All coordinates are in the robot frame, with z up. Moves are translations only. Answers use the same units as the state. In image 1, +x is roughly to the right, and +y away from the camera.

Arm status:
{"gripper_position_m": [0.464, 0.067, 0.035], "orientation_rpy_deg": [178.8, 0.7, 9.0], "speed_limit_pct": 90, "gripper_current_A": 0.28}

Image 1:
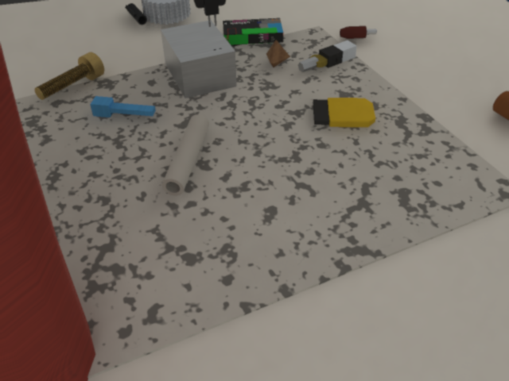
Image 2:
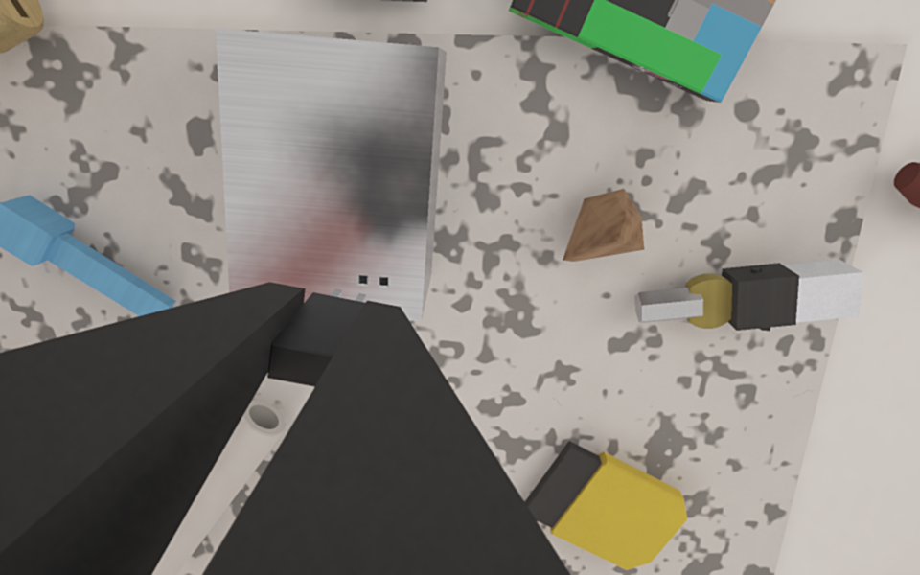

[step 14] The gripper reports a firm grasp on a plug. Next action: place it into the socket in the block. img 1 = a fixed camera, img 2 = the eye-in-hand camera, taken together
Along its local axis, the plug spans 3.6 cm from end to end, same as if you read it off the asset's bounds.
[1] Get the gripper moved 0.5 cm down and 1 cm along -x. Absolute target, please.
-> [0.454, 0.067, 0.030]
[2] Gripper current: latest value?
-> 0.28 A
